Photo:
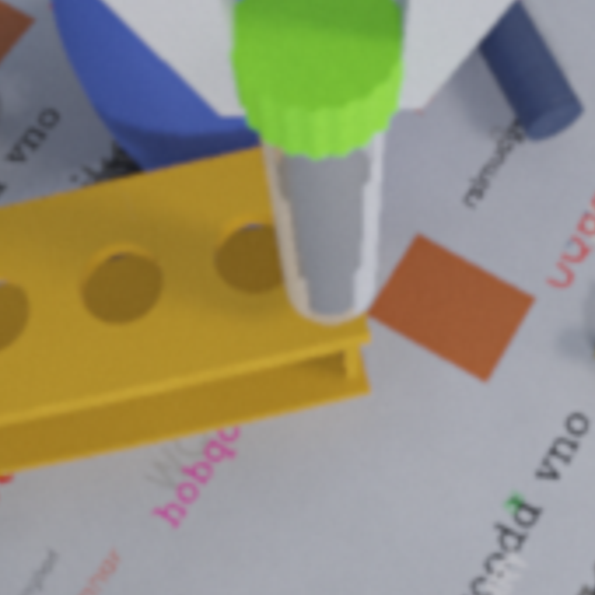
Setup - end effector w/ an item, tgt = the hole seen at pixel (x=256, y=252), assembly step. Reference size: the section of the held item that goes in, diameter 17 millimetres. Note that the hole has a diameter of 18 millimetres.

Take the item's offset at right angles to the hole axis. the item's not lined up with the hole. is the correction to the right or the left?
to the left
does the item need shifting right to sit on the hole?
no
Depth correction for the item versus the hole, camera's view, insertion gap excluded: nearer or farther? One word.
farther
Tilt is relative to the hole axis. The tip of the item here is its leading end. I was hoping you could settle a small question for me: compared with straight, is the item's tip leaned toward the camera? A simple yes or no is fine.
No
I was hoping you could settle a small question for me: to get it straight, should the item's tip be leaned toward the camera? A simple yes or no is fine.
Yes
